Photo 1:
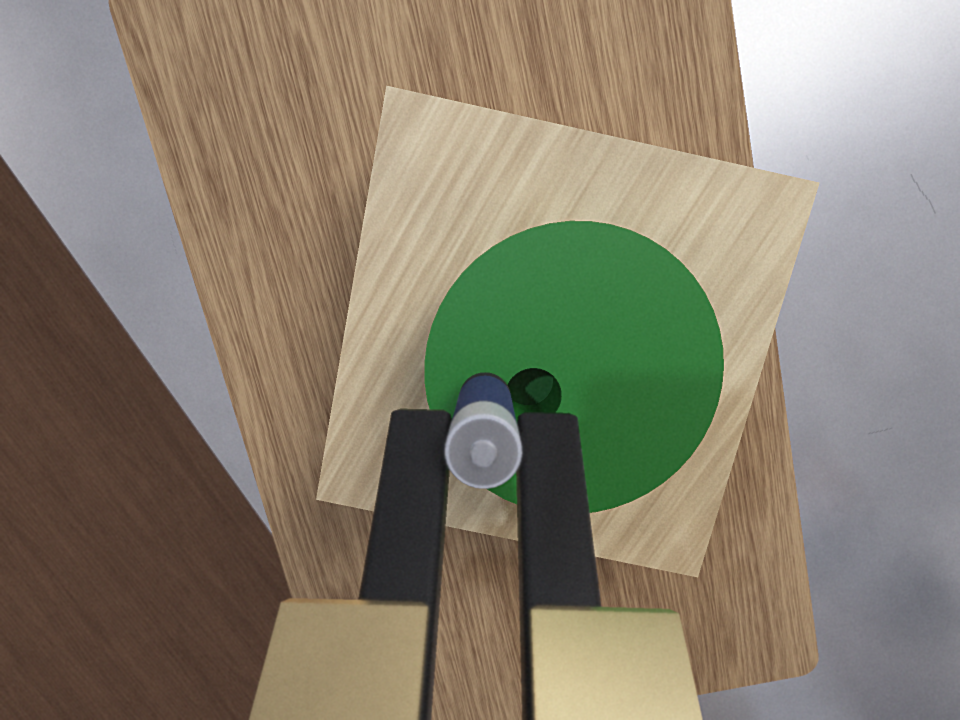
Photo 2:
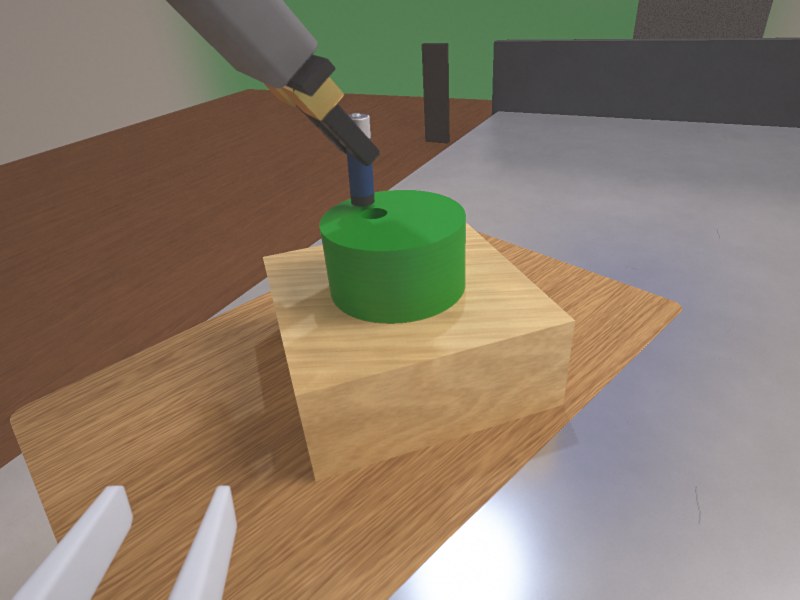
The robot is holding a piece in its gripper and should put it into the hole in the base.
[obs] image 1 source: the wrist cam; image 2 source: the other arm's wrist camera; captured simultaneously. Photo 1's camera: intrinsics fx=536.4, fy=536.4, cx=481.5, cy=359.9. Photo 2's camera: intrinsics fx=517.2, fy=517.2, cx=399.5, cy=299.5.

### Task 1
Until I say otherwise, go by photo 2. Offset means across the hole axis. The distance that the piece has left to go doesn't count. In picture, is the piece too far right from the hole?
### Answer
No

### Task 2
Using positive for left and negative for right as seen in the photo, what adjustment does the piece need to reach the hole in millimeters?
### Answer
-5.7 mm

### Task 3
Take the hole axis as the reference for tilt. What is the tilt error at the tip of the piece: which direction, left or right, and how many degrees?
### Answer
Left, 2°

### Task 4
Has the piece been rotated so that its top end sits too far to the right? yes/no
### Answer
yes

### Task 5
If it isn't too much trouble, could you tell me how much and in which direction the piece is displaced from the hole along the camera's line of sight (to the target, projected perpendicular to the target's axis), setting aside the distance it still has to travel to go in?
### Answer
12.4 mm away from the camera
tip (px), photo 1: (484, 397)
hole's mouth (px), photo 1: (533, 395)
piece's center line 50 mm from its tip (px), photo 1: (483, 452)
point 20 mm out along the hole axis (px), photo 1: (540, 415)
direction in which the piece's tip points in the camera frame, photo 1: [0.01, -0.14, 0.99]
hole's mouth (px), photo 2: (373, 213)
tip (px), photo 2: (363, 202)
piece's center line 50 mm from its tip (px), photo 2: (356, 116)
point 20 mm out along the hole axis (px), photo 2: (370, 180)
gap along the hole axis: 2.5 mm
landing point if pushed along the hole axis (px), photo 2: (363, 206)
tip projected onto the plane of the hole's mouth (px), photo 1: (484, 395)
